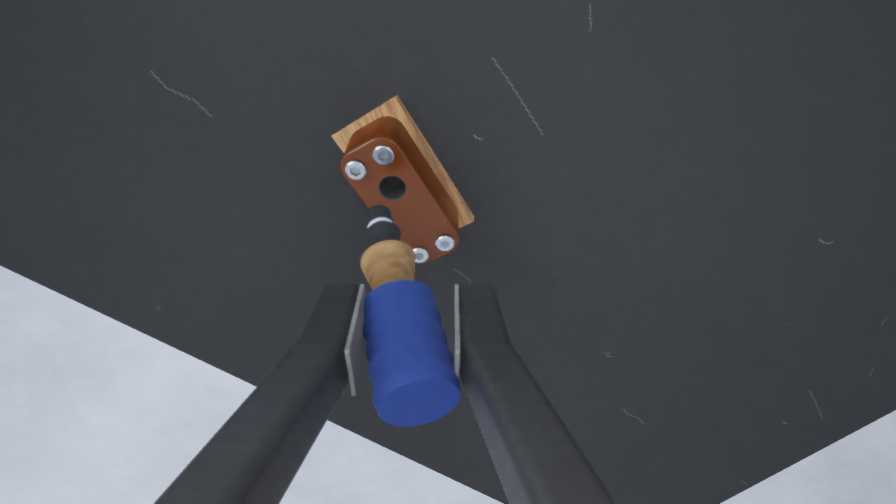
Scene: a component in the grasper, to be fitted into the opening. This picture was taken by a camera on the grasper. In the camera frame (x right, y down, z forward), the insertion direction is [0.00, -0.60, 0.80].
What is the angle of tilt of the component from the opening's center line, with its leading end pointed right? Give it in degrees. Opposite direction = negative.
-14.8

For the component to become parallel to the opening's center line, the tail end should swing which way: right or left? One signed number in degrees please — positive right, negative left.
-14.8

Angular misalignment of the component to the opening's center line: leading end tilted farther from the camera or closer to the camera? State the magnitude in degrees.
2.4 degrees closer

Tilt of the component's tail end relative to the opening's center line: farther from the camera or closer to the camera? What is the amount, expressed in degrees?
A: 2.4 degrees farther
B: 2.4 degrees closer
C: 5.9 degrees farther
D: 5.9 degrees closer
A
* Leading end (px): (377, 214)
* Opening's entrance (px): (392, 188)
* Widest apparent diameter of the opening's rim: 26 px
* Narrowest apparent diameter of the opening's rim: 22 px
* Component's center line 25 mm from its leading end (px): (390, 273)
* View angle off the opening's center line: 30.1 degrees
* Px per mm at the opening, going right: 3.1
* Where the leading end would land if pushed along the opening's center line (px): (384, 185)
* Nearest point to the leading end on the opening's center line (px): (387, 217)
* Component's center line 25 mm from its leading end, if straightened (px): (366, 268)
